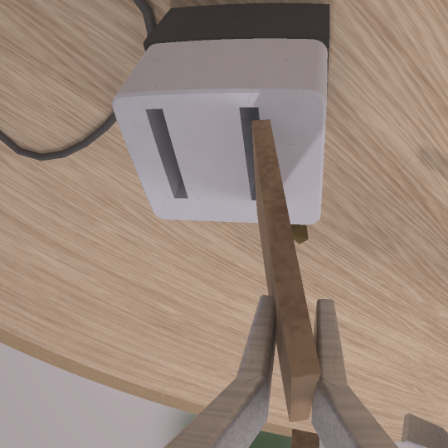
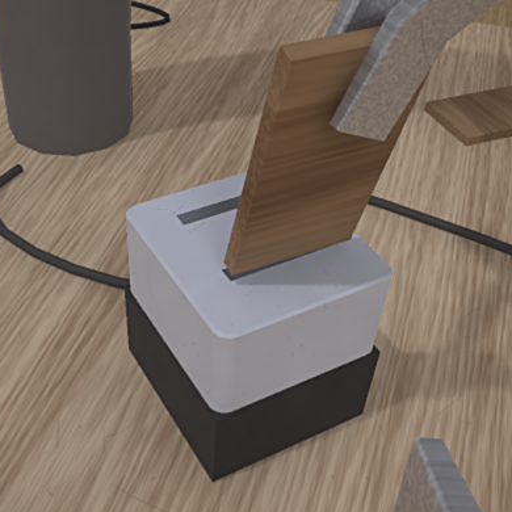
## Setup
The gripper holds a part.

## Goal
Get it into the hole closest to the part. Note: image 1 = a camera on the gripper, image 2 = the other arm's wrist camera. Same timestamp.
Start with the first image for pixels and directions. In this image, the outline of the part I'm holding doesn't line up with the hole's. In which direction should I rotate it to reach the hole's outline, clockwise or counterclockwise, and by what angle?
Counterclockwise, 2°.
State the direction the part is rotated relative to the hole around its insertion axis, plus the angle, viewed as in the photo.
clockwise, 2°
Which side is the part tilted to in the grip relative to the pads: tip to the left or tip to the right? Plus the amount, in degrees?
Left, 13°
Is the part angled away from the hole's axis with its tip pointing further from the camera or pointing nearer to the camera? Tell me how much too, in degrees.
Further, 3°
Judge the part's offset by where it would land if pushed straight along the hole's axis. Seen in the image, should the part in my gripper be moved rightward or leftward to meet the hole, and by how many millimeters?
Leftward, 3 mm
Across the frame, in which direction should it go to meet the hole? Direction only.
left
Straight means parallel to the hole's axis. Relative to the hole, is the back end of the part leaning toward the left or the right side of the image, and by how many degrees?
Toward the right side, 12 degrees
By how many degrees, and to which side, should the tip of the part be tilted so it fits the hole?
12° to the right
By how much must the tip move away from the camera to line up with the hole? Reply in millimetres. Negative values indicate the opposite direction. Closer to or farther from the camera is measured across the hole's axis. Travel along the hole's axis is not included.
-1
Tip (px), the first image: (262, 170)
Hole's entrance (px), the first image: (254, 158)
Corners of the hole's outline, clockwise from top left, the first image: (239, 107), (258, 107), (267, 200), (251, 200)
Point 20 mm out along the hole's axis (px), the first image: (245, 203)
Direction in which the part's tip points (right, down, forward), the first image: [-0.18, -0.79, 0.58]
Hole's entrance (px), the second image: (284, 255)
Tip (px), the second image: (288, 251)
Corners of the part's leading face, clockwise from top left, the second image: (223, 262), (341, 227), (350, 240), (231, 276)
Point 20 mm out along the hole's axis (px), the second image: (291, 203)
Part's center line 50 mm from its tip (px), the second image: (334, 126)
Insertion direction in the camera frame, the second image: [-0.01, 0.71, 0.71]
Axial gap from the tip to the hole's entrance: 5 mm
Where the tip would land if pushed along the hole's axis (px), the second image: (286, 262)
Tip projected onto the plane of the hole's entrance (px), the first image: (264, 161)
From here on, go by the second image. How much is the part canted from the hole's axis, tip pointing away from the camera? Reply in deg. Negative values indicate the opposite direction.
10
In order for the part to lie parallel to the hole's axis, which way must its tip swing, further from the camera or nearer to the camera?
Nearer
